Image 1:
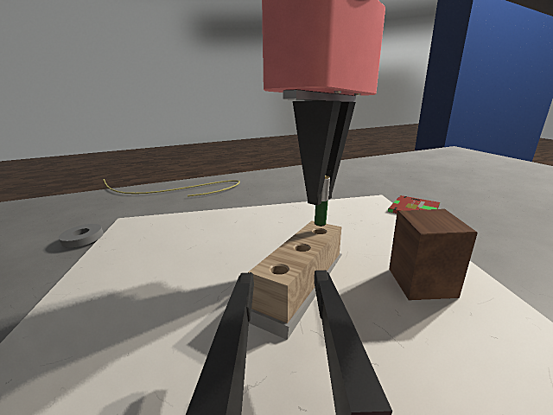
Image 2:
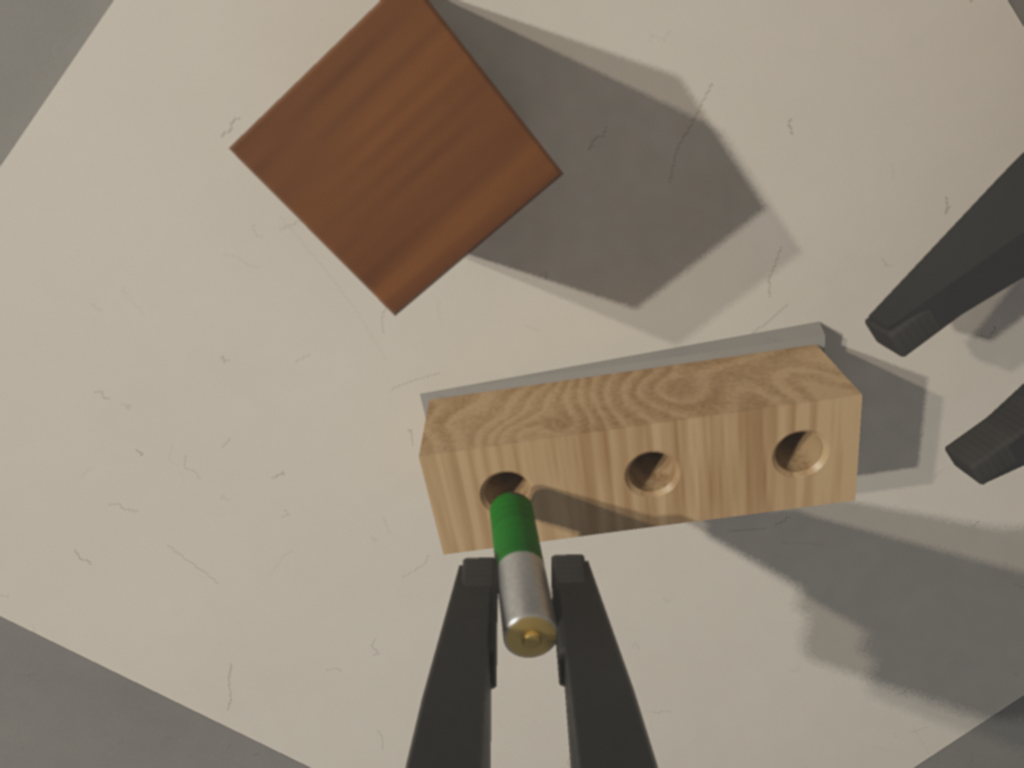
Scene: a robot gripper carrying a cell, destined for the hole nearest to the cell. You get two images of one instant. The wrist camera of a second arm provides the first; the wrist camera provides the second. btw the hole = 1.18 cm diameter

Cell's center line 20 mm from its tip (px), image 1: x=321, y=203
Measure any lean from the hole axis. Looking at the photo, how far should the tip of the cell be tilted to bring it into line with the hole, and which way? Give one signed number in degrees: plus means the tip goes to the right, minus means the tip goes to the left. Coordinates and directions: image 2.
4°
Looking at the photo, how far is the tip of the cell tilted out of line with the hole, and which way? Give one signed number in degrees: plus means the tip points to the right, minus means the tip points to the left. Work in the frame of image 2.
-4°
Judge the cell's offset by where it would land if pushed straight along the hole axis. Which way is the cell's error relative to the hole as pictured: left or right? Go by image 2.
Right
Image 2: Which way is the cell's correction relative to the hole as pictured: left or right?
Left
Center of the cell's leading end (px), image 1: x=320, y=223
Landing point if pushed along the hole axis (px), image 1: x=319, y=231
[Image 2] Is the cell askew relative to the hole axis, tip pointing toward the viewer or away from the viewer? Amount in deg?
4° away
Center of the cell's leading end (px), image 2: x=511, y=510
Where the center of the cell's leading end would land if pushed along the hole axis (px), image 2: x=510, y=491
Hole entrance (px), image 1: x=319, y=231
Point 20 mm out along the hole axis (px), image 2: x=507, y=545
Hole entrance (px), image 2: x=507, y=494
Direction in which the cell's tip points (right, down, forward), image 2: [-0.10, -0.39, 0.92]
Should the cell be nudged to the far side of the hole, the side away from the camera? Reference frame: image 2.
Yes
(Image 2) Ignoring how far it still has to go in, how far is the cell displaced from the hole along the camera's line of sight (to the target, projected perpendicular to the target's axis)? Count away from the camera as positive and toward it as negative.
-0.7 mm
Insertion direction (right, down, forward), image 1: [0.00, 0.94, 0.33]
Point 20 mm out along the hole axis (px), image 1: x=320, y=210
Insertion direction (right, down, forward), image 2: [-0.02, -0.46, 0.89]
